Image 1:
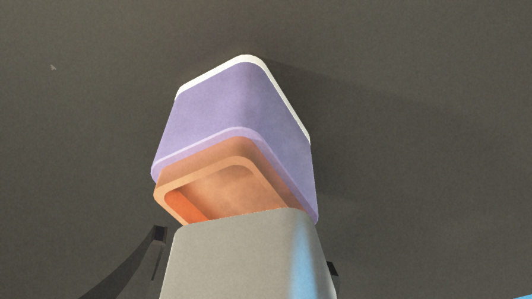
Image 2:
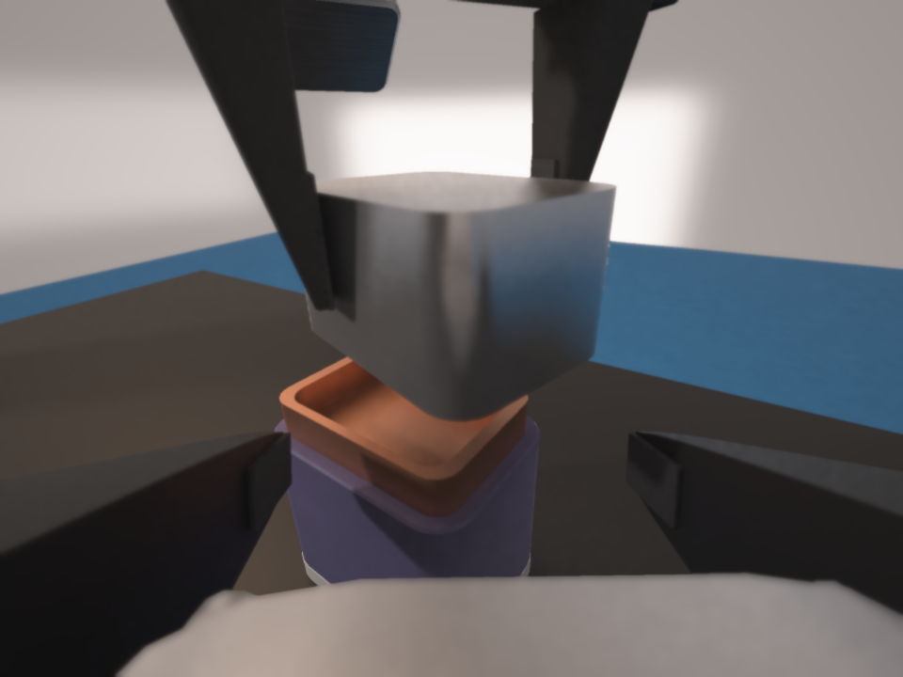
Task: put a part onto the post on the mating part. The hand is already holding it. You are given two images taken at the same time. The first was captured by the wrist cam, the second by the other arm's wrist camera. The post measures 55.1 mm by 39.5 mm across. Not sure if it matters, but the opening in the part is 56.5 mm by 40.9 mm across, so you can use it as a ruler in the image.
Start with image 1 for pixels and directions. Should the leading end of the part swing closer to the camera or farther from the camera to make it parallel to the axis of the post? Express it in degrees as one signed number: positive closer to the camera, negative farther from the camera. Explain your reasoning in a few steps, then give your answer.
If it were straight, the part would be seen about 59° from end-on
It's seen about 59° from end-on
Its back end leans 59 - 59 = 0°
Answer: 0
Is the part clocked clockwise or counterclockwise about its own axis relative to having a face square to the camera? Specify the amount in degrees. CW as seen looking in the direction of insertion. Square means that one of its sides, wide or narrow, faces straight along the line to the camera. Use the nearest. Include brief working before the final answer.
Across its leading end, its midline runs from x=202, y=277 to x=325, y=259
Square to the camera, that would run from x=198, y=267 to x=326, y=270
So it's rolled about 17° counterclockwise
Answer: Counterclockwise, 17°
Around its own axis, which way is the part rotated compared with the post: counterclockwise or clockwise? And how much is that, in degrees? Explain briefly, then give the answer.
Across its leading end, its midline runs from x=202, y=277 to x=325, y=259
Matched to the post, that would run from x=209, y=284 to x=321, y=251
So it's rolled about 14° clockwise
Answer: Clockwise, 14°
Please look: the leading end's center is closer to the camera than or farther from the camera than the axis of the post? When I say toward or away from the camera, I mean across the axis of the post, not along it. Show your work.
Image 1: leading end at x=262, y=269, post at x=237, y=219
Image 2: leading end at x=443, y=335, post at x=402, y=394
Let g be the gap along the axis, d the offset away from image 1's camera, and s the offset to the right in image 1
s ≈ 9.8 mm
In image 1 it looks 16.1 mm out along the axis: 0.78 g + 0.62 d - 0.03 s = 16.1
In image 2 it looks 12.7 mm out along the axis: 0.84 g - 0.53 d + 0.12 s = 12.7
Solving: g = 16.9 mm, d = 5.1 mm
Answer: Farther
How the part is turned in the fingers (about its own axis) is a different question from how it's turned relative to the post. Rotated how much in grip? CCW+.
+17°
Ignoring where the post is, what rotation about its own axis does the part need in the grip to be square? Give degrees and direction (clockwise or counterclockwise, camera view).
17° clockwise
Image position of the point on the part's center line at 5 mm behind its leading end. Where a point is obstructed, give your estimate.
x=261, y=282
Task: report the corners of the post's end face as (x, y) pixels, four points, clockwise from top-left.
x=146, y=192, x=243, y=150, x=317, y=243, x=232, y=269
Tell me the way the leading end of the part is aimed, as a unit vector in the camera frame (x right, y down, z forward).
[0.01, -0.65, 0.76]
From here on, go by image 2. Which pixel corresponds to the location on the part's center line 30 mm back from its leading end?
x=439, y=203
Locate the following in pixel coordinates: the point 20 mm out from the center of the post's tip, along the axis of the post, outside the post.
x=396, y=322
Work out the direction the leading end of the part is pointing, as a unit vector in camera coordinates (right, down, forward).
[0.02, 0.90, 0.43]
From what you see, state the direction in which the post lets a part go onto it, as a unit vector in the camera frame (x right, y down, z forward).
[0.02, 0.90, 0.43]
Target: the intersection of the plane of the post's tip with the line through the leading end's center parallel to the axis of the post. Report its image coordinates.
x=445, y=396
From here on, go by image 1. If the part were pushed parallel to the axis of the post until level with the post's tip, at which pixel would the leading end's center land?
x=263, y=229
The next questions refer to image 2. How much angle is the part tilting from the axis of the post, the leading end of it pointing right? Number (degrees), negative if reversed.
0
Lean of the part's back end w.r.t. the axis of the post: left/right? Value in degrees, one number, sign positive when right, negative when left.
0
